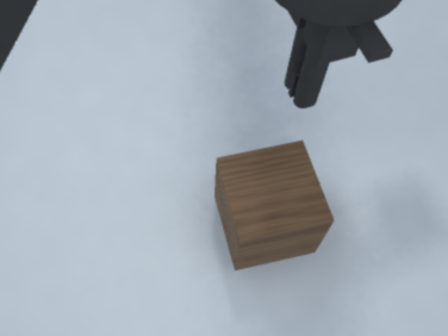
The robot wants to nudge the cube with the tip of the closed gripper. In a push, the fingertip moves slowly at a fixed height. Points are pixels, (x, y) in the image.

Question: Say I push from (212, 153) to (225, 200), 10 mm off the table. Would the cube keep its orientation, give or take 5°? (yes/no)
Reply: no
